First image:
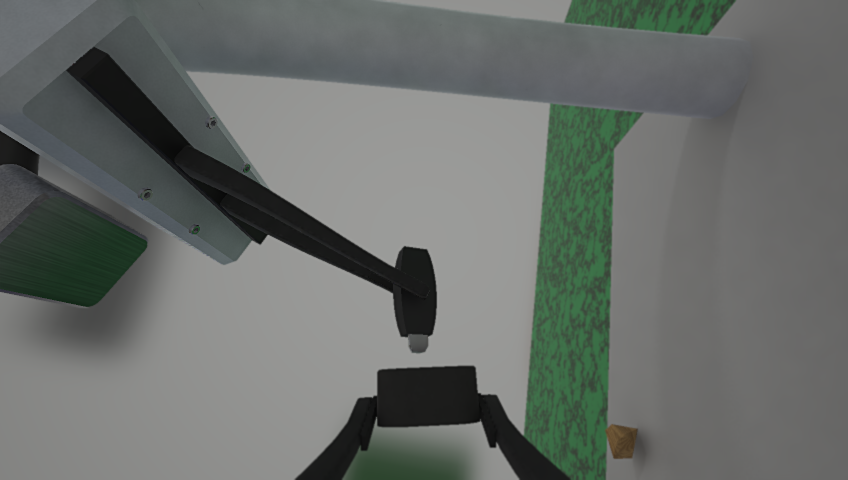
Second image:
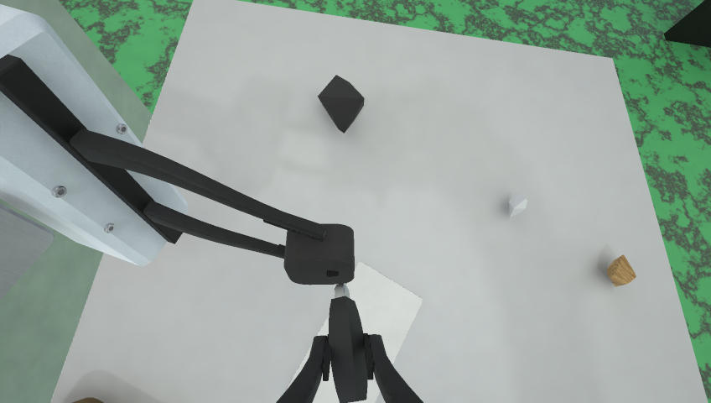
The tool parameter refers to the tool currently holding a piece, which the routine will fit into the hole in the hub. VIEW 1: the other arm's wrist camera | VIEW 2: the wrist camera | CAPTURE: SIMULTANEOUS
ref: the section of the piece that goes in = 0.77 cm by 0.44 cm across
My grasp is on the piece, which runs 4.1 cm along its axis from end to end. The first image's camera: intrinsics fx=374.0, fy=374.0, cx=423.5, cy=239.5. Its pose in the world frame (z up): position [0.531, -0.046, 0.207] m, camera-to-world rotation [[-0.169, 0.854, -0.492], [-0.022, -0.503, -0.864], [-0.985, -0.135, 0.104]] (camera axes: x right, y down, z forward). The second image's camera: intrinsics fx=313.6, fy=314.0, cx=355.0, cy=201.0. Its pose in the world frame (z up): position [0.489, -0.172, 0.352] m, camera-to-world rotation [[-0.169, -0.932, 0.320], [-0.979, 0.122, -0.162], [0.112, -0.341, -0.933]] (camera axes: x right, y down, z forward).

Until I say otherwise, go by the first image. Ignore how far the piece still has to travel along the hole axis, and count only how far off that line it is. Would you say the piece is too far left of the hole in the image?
Yes
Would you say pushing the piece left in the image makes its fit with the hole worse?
Yes
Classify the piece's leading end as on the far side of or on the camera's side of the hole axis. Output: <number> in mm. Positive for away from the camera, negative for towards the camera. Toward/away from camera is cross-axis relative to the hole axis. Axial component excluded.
4
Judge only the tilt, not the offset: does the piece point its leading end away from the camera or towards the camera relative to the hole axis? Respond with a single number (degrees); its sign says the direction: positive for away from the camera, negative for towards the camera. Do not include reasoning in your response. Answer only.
-6
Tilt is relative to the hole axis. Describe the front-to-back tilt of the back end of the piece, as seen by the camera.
Leaning away from the camera
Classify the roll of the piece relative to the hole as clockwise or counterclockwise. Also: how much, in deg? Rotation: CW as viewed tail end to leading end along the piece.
Counterclockwise, 22°
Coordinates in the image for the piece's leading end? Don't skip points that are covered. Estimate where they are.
(417, 352)
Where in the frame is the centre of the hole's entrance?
(424, 369)
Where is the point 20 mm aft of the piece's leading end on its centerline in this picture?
(415, 299)
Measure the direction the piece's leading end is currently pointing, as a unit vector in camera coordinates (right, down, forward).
[0.05, 0.89, -0.44]
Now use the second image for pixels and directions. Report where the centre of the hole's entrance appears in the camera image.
(332, 273)
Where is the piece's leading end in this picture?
(341, 285)
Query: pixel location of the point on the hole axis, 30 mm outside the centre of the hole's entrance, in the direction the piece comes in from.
(331, 350)
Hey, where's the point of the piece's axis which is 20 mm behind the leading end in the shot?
(347, 337)
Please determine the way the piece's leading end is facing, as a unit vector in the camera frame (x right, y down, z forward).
[-0.12, -0.84, 0.53]
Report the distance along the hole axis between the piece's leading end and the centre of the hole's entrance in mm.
6 mm
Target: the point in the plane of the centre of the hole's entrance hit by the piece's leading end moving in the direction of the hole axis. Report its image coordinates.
(341, 271)
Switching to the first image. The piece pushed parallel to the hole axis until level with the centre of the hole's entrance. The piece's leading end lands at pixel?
(417, 369)
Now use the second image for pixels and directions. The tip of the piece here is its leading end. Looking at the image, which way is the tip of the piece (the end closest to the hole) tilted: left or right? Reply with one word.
left
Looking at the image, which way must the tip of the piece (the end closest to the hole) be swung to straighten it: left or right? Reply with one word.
right
